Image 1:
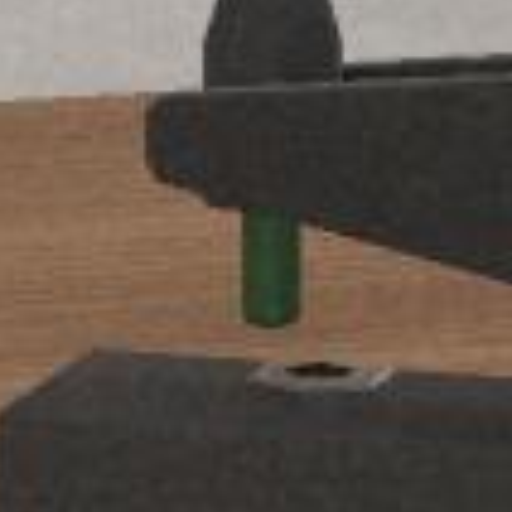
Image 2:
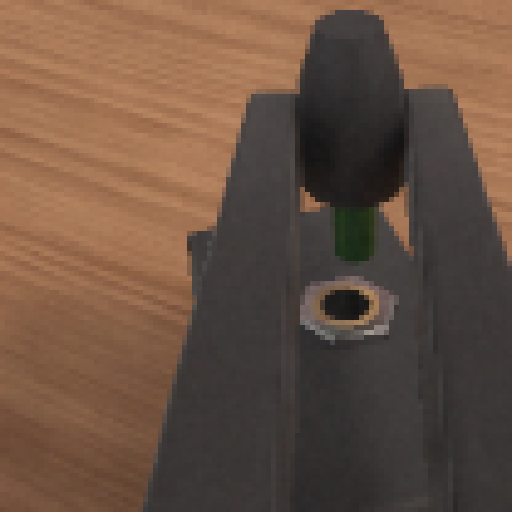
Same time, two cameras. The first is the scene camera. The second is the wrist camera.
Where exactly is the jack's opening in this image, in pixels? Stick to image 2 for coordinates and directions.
[345, 305]

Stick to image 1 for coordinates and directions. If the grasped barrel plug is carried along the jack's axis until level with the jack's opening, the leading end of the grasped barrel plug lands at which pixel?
[270, 360]

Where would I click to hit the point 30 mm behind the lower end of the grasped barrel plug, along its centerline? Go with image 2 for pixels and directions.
[349, 41]

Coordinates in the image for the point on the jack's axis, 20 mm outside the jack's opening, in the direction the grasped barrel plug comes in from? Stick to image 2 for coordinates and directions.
[341, 168]

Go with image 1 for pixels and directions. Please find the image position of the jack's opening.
[319, 370]

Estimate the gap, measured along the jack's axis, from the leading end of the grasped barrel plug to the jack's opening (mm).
3.3 mm

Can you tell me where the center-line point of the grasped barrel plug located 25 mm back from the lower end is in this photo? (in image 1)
[273, 43]

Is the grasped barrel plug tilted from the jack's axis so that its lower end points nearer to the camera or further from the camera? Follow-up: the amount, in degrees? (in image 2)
0°

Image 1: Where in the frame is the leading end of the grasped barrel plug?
[271, 323]

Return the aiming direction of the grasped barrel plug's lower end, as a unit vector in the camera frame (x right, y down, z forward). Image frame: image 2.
[0.05, 0.87, 0.49]

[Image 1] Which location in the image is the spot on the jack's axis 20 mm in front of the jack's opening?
[322, 146]

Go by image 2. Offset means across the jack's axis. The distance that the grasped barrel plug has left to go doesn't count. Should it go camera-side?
Yes.

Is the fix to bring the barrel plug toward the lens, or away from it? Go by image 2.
Toward the lens, 5.9 mm.

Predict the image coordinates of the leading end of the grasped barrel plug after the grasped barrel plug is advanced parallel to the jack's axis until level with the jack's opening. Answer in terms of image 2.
[356, 275]

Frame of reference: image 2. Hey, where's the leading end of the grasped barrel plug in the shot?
[355, 254]
